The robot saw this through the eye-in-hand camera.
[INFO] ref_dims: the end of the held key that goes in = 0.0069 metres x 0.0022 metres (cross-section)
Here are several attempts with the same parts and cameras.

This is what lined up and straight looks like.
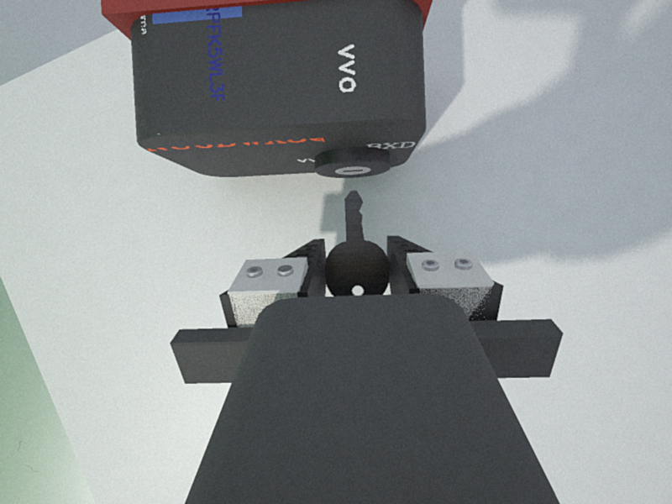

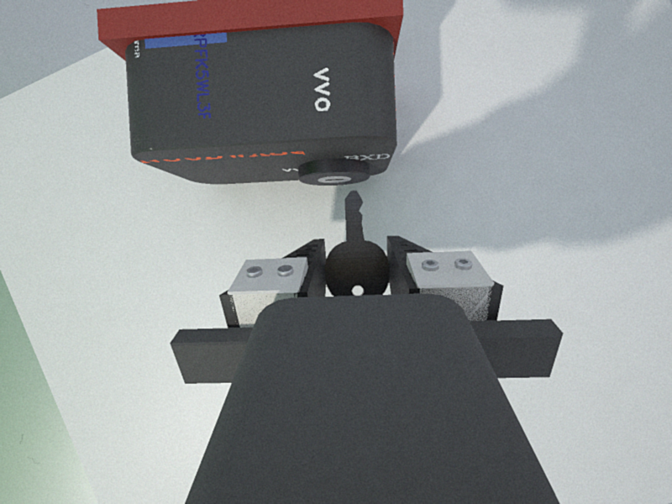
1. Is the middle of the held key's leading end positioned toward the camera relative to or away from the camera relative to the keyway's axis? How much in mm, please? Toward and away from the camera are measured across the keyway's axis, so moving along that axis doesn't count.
Toward, 8.2 mm
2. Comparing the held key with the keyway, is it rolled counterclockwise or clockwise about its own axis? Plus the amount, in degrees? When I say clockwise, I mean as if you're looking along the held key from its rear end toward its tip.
Clockwise, 1.4°
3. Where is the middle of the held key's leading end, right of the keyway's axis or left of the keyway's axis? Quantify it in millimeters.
Right, 7.1 mm
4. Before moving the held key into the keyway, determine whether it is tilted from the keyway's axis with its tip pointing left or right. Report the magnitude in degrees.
0.0°
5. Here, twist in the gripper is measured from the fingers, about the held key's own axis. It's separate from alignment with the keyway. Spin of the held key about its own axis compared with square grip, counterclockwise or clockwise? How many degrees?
Clockwise, 1.4°

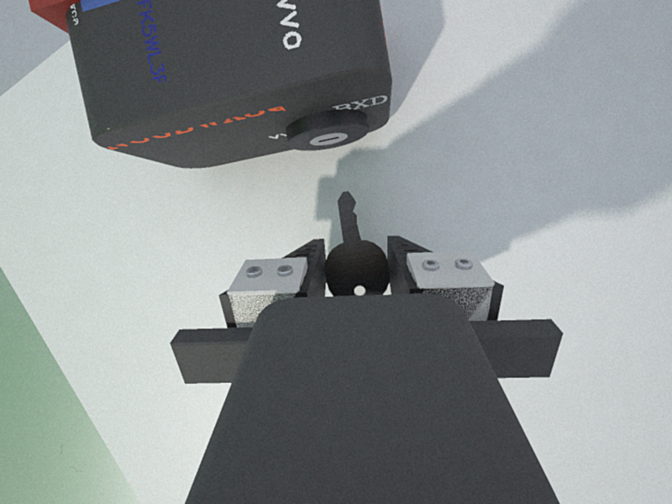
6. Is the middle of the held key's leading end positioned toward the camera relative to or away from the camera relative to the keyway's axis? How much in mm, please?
Away, 7.5 mm
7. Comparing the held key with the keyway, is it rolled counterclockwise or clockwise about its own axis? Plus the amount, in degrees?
Clockwise, 4.6°
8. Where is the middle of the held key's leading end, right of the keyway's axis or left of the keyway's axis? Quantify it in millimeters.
Right, 2.7 mm
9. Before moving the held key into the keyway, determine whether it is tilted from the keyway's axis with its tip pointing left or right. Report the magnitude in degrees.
Right, 1.7°
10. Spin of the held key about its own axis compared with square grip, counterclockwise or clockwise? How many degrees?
0.0°

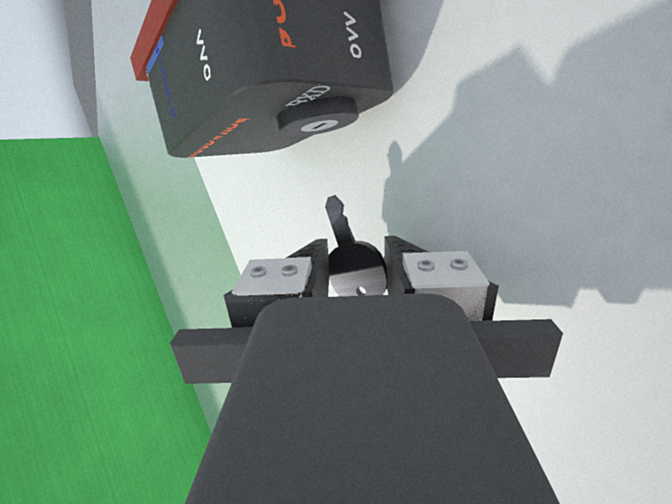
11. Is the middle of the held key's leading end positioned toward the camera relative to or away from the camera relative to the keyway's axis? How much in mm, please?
Away, 1.2 mm
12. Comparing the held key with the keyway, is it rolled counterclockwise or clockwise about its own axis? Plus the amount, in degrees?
Clockwise, 19.3°
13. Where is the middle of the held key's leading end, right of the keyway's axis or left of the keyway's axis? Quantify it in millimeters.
Left, 0.5 mm
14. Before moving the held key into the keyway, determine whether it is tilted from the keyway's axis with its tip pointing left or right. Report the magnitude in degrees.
Left, 7.4°
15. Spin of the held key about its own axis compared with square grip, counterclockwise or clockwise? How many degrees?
Counterclockwise, 26.9°

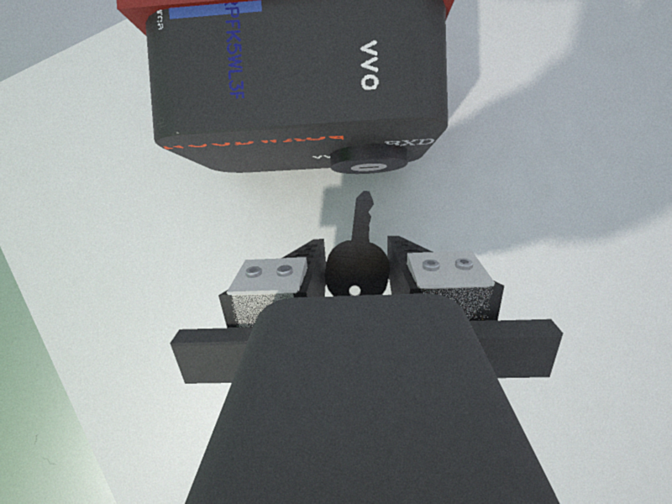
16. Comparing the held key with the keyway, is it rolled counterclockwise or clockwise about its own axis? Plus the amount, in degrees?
0.0°
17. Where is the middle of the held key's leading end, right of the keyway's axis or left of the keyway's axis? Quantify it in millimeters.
Left, 1.2 mm
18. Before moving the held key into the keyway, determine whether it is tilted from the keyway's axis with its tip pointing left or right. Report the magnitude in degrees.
Right, 8.9°
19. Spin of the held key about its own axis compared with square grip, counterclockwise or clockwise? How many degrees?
0.0°
